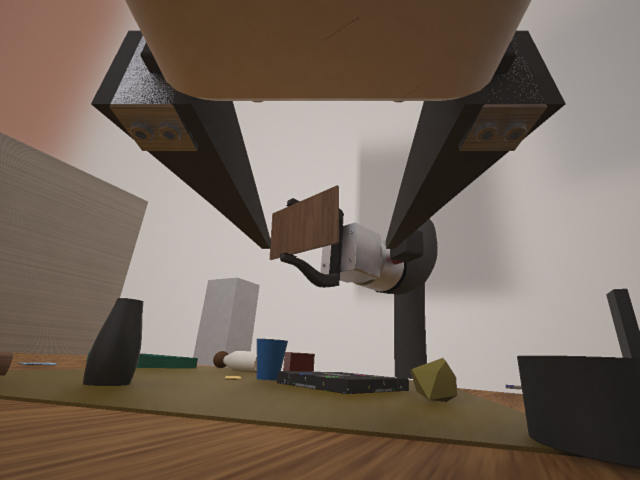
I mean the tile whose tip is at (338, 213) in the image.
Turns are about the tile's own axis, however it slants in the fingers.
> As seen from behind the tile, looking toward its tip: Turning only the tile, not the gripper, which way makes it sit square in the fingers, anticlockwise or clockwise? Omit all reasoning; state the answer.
Anticlockwise
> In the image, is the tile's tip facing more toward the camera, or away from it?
Toward
